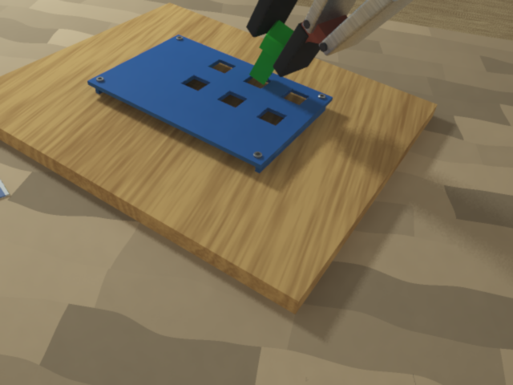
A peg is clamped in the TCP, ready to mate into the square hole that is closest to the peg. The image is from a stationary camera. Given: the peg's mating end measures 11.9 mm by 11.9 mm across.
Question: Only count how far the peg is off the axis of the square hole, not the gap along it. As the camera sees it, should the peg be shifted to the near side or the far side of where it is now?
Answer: the near side
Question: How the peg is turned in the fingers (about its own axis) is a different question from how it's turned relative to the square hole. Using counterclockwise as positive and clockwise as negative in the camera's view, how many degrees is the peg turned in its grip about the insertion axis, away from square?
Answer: +27°
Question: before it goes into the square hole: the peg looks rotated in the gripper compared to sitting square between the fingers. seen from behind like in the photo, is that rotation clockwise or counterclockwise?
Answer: counterclockwise
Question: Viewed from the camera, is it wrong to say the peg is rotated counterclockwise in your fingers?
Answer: No
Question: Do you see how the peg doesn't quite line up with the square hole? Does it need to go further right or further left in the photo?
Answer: It needs to go further left.
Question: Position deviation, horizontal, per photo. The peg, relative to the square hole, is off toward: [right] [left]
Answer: Right
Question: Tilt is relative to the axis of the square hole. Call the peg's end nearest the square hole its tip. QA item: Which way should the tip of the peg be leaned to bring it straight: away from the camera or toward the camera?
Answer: The tip should be leaned 23° toward the camera.
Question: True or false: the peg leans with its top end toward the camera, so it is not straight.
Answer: True
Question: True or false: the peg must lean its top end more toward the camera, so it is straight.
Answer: False
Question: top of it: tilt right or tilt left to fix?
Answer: left
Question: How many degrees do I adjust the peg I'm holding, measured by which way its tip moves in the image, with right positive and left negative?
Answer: 16°
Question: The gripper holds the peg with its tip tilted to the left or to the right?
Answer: The tip is tilted to the left.
